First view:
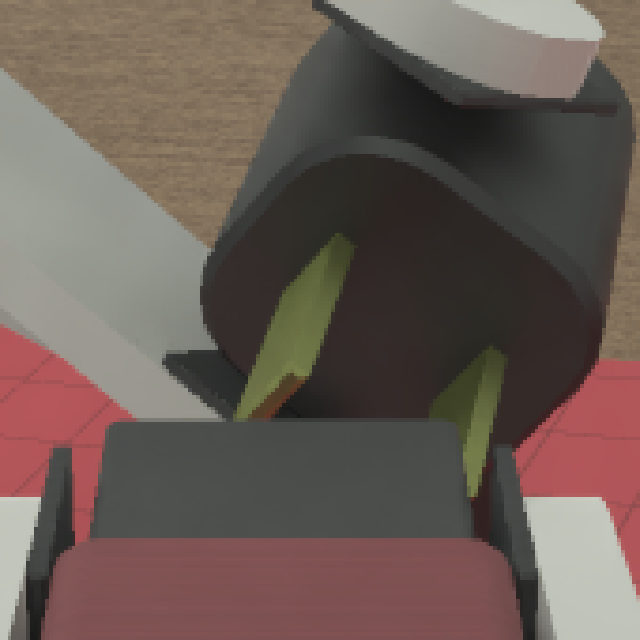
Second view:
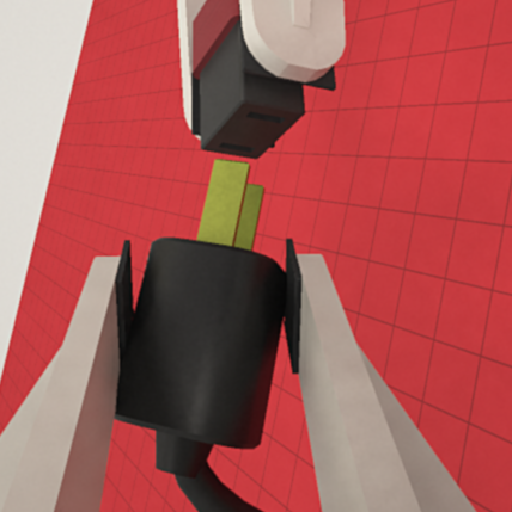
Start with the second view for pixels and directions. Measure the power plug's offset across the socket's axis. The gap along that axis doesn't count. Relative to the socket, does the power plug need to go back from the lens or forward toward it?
Forward toward the lens, 4 mm.
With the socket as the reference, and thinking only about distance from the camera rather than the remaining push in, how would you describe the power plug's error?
Further from the camera than the target
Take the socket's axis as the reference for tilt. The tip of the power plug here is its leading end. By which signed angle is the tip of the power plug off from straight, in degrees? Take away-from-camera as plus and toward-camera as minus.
-7°
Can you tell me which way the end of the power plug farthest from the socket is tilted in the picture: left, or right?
Left
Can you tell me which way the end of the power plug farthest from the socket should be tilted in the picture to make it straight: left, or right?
Right
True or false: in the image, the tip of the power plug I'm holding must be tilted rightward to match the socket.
False
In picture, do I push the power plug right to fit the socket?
Yes
